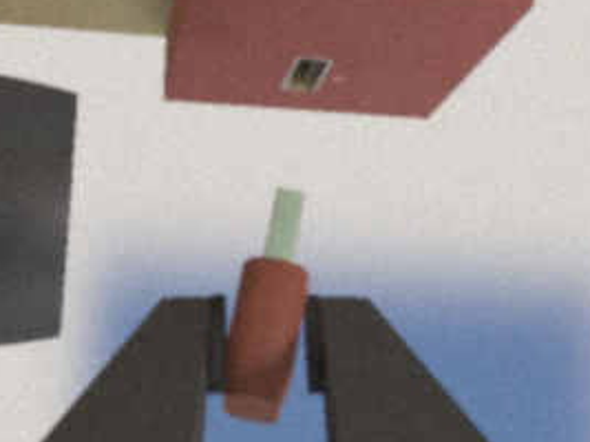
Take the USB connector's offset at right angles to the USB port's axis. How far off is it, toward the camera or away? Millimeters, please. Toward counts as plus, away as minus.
+5.0 mm
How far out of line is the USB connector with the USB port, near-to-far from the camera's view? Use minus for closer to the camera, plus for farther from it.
-5.0 mm
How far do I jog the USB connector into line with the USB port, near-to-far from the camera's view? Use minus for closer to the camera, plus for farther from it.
+5.0 mm
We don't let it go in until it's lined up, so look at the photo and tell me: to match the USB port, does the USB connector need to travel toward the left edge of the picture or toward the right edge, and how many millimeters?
Toward the right edge, 2.8 mm
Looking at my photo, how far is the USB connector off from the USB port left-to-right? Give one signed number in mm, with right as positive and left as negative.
-2.8 mm
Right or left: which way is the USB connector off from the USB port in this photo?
It's off to the left.
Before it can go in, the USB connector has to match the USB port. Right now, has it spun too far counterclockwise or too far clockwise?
counterclockwise
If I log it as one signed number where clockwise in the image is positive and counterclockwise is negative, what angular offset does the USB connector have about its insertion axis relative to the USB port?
-11°
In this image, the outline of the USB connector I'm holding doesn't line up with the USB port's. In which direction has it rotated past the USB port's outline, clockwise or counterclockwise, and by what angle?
Counterclockwise, 11°.
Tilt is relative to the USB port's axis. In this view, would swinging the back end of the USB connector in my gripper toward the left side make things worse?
Yes
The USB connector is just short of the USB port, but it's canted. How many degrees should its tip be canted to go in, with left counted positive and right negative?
+11°
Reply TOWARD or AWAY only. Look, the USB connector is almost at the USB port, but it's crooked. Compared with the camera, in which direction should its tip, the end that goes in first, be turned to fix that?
TOWARD
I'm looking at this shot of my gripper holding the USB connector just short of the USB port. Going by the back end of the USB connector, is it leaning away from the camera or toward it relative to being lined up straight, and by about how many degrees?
Toward the camera, 9°
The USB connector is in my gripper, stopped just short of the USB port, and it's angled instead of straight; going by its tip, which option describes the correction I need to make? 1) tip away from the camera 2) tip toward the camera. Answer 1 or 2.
2
